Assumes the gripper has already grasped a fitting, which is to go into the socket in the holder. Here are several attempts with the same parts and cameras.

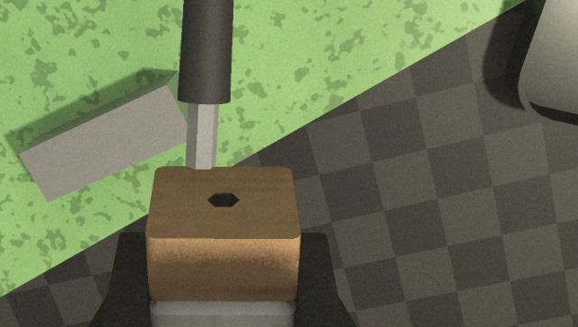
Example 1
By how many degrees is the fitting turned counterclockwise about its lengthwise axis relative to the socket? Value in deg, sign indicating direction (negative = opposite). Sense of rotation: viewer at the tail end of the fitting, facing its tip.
+13
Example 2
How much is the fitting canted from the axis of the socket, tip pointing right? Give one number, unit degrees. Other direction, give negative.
-3
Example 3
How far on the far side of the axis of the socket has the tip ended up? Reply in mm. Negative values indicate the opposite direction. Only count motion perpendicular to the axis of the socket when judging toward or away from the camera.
0.0
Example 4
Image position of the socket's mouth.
[223, 199]
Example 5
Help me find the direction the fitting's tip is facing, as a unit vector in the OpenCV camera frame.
[-0.06, 0.95, 0.31]

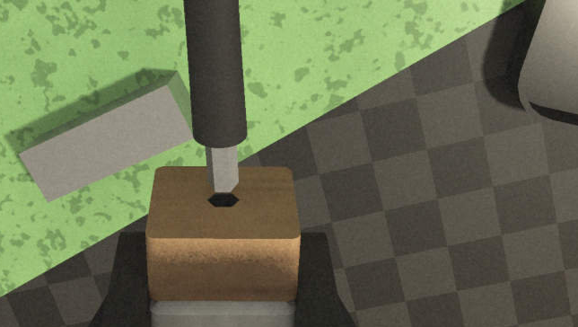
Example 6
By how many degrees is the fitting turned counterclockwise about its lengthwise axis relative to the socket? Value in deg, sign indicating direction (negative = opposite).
-3
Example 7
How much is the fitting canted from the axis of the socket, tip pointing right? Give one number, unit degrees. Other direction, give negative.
+3
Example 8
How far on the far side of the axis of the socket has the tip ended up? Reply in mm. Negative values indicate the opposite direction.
0.0
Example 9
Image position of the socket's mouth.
[223, 199]
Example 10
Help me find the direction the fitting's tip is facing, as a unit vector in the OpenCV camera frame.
[0.04, 0.68, 0.73]

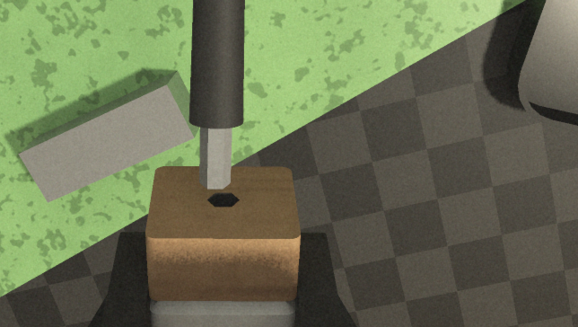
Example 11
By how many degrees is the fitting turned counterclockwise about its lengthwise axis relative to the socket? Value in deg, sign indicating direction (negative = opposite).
+2
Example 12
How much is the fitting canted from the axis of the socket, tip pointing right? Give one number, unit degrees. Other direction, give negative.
-1
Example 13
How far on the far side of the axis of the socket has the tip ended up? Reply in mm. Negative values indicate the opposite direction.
-1.2
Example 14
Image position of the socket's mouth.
[223, 199]
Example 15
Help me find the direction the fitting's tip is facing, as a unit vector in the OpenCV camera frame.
[-0.03, 0.89, 0.46]

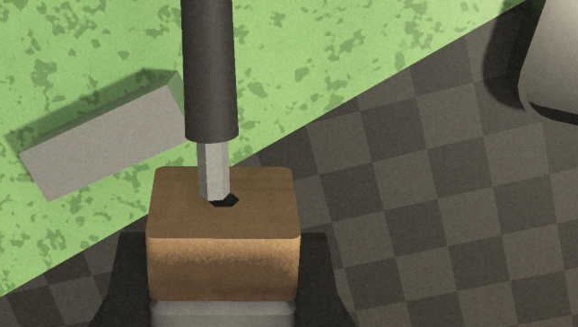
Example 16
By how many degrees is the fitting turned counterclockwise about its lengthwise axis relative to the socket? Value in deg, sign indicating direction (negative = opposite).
+6
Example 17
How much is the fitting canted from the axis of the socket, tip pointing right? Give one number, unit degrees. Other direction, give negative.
+2
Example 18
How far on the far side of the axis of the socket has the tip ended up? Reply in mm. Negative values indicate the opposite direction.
-0.9
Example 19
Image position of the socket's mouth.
[223, 199]
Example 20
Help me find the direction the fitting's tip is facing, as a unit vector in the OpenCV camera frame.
[0.03, 0.86, 0.50]

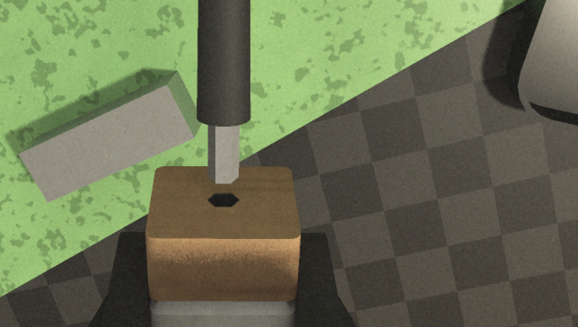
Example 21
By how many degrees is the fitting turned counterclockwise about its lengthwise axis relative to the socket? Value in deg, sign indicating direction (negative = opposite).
0
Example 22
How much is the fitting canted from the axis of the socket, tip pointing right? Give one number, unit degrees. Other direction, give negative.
0
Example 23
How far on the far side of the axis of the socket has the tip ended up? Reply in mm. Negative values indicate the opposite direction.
0.0
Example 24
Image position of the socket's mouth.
[223, 199]
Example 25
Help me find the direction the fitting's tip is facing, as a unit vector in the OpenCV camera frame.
[-0.01, 0.85, 0.53]

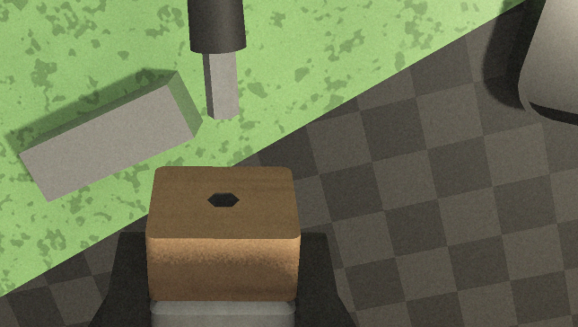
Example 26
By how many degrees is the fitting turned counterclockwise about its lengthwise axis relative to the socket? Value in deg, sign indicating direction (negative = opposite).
-4
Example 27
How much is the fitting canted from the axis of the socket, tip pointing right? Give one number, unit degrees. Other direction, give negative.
+4
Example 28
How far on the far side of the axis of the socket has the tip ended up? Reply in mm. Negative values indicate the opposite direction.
-0.1
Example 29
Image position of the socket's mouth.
[223, 199]
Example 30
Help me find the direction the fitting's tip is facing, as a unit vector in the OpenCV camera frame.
[0.07, 0.88, 0.47]

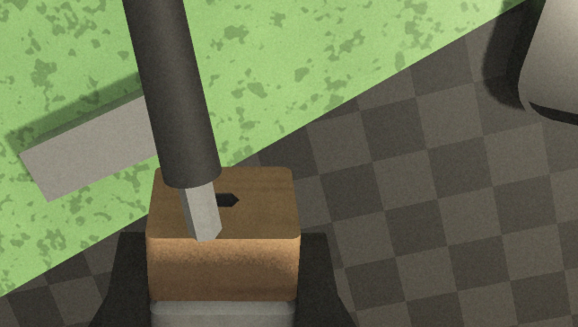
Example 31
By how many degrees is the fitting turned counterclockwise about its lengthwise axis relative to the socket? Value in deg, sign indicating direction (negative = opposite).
+3
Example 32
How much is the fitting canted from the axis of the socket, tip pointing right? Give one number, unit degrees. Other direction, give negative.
+10
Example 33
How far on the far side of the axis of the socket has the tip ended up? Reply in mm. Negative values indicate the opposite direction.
-9.6
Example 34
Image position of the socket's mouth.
[223, 199]
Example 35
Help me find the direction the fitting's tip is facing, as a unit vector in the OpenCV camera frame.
[0.16, 0.78, 0.61]

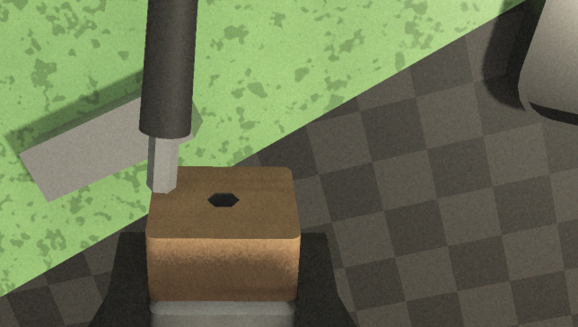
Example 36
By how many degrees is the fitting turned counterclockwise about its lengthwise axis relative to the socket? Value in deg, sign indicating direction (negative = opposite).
0
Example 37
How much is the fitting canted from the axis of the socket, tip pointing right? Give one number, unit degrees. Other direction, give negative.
-5
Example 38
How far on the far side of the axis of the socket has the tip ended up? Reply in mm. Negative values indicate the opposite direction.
+2.8
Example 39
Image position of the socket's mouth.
[223, 199]
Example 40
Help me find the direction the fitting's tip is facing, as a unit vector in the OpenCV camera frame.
[-0.10, 0.85, 0.52]
